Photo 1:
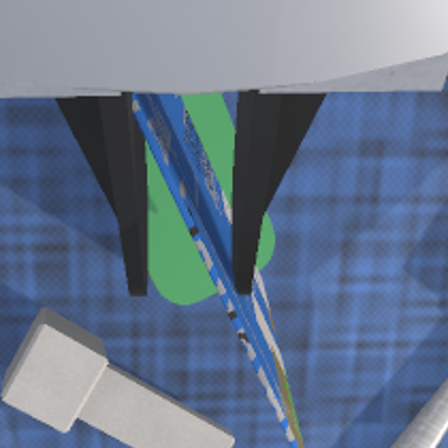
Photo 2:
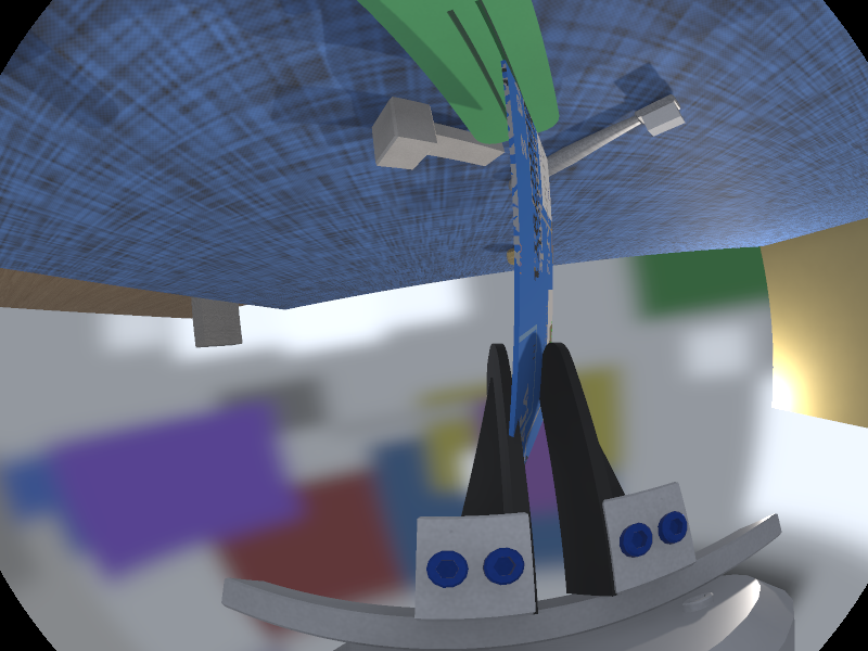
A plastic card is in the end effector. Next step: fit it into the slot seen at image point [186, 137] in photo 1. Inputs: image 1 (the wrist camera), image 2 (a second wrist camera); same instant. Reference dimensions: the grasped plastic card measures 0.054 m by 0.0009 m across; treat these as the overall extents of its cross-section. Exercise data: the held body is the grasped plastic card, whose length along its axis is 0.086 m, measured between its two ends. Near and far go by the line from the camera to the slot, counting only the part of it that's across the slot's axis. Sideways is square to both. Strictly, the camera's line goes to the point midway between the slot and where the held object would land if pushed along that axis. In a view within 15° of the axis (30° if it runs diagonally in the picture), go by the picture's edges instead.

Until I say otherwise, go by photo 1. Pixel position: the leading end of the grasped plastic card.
[208, 164]
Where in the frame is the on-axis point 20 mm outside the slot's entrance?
[201, 137]
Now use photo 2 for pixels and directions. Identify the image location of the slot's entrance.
[512, 75]
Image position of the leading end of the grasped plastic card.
[531, 121]
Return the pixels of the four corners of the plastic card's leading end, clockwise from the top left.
[502, 64], [507, 63], [546, 157], [544, 157]
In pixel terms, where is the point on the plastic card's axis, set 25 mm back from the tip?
[538, 210]
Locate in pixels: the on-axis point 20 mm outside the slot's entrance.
[533, 131]
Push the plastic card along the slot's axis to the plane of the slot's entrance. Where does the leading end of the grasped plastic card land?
[517, 87]
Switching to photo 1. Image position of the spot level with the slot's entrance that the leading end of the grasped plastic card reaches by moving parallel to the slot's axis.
[198, 162]
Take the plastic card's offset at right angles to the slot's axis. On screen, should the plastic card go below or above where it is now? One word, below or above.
above
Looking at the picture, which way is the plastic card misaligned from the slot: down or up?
Down
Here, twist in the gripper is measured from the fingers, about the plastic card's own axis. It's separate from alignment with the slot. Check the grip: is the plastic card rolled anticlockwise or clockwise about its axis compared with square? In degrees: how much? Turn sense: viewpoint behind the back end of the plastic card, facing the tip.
26 degrees anticlockwise
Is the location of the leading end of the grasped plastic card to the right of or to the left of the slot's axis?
Right
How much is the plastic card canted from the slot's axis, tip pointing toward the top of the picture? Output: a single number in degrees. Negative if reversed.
8
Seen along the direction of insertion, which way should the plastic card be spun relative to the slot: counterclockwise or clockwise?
It should be spun clockwise.
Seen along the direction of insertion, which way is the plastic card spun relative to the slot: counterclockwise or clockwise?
It's spun counterclockwise.
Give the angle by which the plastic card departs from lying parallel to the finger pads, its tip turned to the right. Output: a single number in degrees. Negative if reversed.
0
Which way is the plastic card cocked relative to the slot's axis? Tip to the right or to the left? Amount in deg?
9 degrees right
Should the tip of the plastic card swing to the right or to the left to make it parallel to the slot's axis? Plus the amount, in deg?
9 degrees left
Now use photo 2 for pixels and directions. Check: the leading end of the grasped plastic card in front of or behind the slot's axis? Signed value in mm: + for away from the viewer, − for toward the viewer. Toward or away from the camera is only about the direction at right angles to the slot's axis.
6
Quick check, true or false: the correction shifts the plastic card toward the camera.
True
